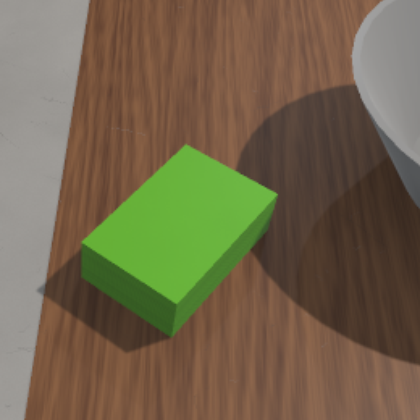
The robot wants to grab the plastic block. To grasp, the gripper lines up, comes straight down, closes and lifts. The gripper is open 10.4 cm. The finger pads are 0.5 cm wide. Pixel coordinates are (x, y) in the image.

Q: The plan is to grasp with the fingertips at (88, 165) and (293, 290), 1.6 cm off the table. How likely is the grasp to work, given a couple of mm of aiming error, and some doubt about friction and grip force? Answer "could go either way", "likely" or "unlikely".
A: likely
